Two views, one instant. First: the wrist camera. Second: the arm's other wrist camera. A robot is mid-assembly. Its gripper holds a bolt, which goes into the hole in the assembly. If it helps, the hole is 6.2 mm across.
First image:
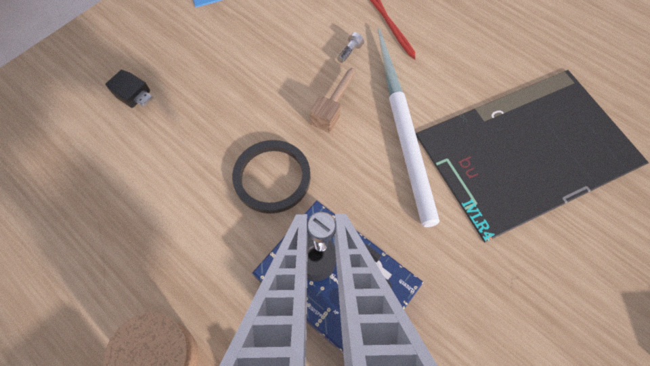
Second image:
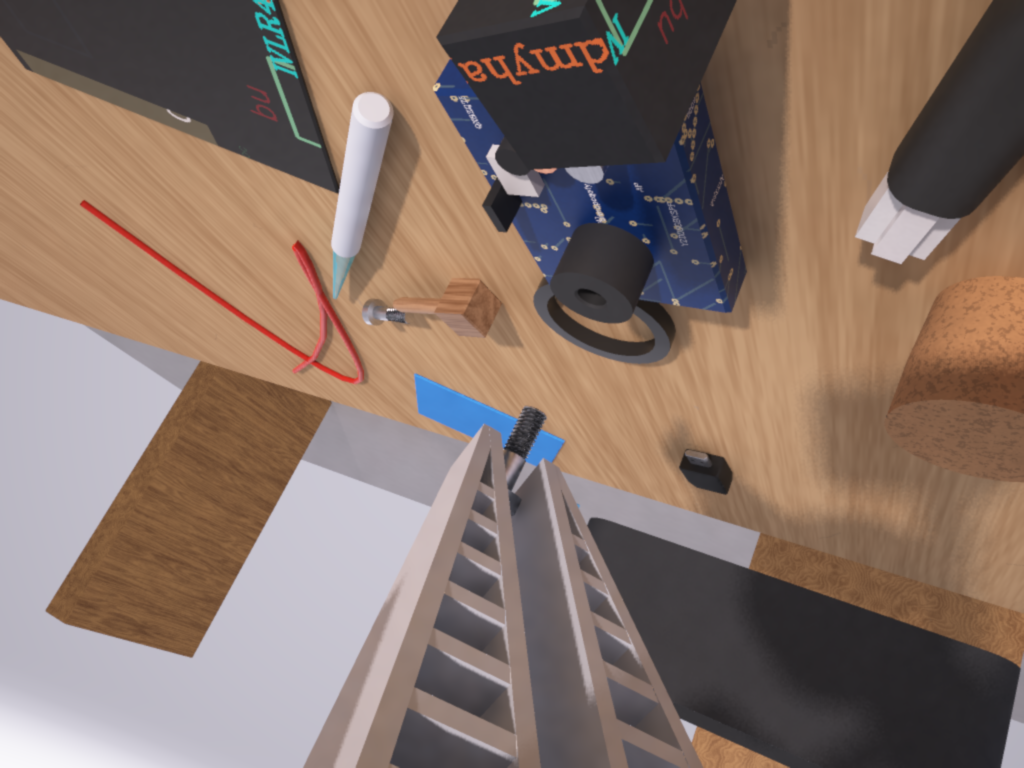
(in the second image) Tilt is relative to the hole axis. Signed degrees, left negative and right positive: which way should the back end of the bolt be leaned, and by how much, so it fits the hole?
+2°
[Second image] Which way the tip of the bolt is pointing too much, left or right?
It points too much to the right.
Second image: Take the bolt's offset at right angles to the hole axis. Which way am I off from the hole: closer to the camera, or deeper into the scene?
Closer to the camera.
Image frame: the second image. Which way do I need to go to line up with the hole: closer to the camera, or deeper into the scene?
Deeper into the scene.
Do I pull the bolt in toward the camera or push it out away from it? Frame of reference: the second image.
Push it out away from the camera, 5.0 mm.
